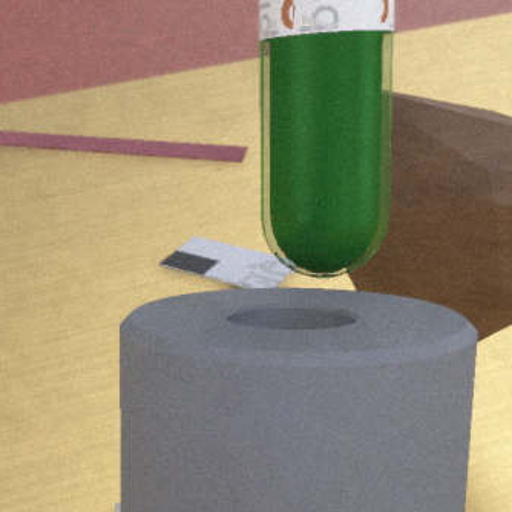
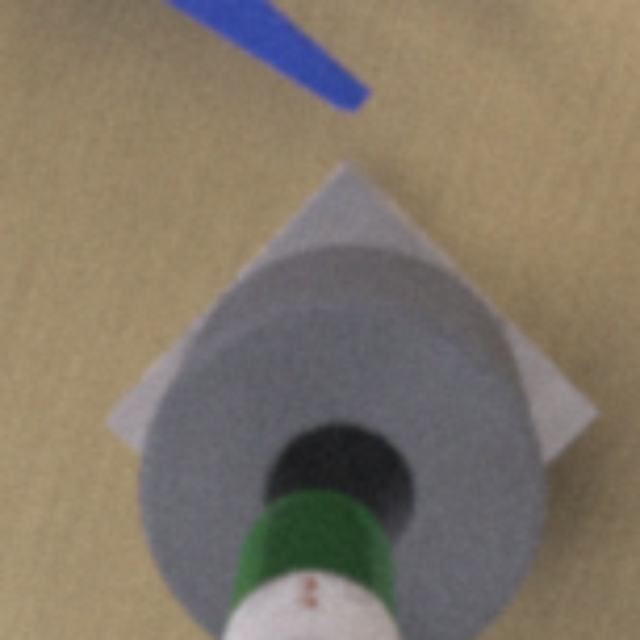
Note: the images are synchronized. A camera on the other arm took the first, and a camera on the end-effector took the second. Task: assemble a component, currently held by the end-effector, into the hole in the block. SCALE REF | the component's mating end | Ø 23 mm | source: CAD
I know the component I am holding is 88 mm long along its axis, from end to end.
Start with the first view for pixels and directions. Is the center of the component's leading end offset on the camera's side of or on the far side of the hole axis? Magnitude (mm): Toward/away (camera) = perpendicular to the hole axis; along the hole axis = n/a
Far side, 2 mm
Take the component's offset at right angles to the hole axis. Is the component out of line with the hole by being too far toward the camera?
No
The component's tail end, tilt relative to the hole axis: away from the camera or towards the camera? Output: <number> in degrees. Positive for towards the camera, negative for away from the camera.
-1
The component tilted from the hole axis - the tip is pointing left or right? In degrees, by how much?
Right, 2°
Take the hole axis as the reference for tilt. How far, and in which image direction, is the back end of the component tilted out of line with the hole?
2° to the left
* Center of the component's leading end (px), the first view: (323, 276)
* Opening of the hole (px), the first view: (290, 315)
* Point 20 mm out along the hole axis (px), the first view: (293, 209)
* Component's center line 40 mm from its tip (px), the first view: (325, 56)
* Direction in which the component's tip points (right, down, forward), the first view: [0.05, 0.98, 0.21]
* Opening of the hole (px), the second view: (341, 497)
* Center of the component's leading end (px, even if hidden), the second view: (316, 542)
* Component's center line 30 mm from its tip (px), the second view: (313, 616)
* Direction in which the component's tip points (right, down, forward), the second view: [-0.03, -0.31, 0.95]
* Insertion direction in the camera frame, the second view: [0.01, -0.30, 0.95]
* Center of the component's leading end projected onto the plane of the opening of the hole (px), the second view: (319, 526)
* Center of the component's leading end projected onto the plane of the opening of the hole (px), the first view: (322, 314)
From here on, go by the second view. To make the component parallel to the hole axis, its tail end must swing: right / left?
Left
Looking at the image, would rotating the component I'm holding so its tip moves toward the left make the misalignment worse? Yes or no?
Yes
